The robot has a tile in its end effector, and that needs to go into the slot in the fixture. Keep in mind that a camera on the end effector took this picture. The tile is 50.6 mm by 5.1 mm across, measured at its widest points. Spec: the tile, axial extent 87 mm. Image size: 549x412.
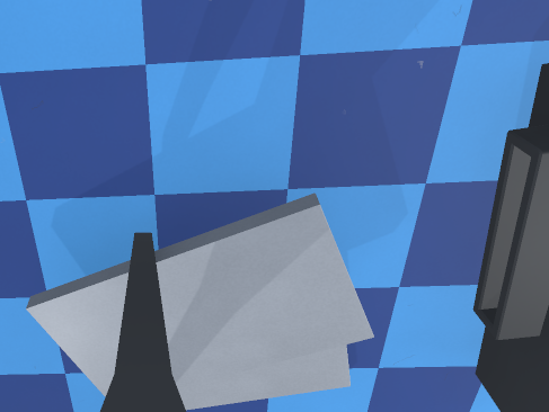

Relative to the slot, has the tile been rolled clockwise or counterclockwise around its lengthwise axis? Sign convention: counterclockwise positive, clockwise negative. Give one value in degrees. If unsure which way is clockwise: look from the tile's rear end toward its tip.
-2
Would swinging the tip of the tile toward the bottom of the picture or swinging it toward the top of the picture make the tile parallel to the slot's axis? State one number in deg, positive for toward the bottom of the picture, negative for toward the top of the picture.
+10
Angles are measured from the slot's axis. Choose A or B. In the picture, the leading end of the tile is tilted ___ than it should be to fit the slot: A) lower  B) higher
B
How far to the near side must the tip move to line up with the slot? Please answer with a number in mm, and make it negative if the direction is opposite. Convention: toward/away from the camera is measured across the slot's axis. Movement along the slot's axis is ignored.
+1.7
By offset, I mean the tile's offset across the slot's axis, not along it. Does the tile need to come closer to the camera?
Yes.
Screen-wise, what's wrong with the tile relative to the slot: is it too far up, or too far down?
It's too far down on the screen.
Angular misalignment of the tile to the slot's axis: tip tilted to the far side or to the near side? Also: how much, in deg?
14° to the near side
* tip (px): (347, 270)
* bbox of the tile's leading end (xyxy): [315, 192, 374, 337]
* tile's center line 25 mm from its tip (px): (256, 297)
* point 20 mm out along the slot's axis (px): (417, 253)
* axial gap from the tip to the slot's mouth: 37.4 mm
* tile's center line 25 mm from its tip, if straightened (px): (251, 282)
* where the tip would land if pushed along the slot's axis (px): (499, 251)
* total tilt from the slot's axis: 17°
